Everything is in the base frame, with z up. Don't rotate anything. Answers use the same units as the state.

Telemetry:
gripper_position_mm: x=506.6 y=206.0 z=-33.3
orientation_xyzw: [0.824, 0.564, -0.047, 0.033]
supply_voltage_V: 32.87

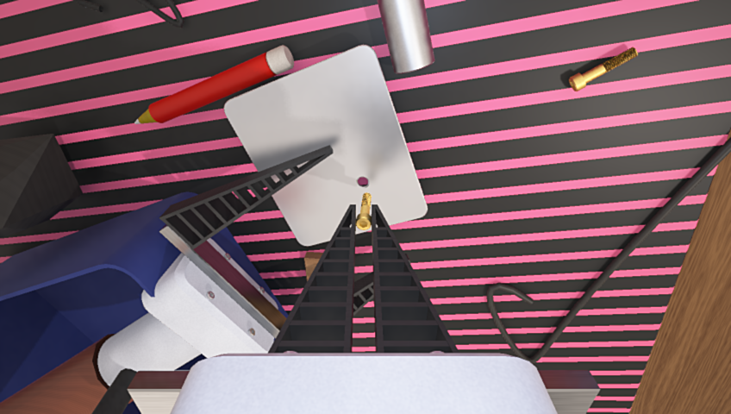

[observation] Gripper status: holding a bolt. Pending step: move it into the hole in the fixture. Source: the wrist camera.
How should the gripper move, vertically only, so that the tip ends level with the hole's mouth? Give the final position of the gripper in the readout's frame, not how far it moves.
x=506.6 y=206.0 z=-44.5
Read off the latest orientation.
[0.824, 0.564, -0.047, 0.033]
